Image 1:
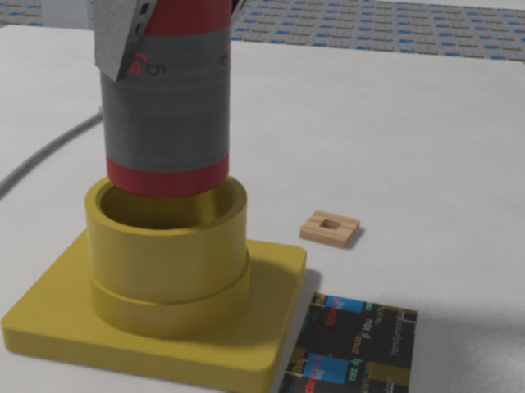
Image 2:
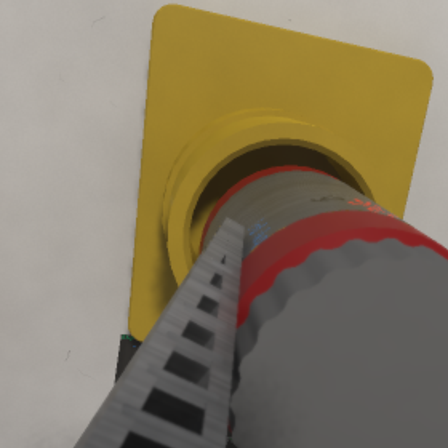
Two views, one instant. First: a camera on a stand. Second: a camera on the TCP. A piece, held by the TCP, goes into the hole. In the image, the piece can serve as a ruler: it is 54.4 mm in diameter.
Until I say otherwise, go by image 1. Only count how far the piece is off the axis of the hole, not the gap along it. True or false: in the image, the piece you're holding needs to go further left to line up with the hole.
True

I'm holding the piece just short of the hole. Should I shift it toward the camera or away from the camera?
I should shift it away from the camera.
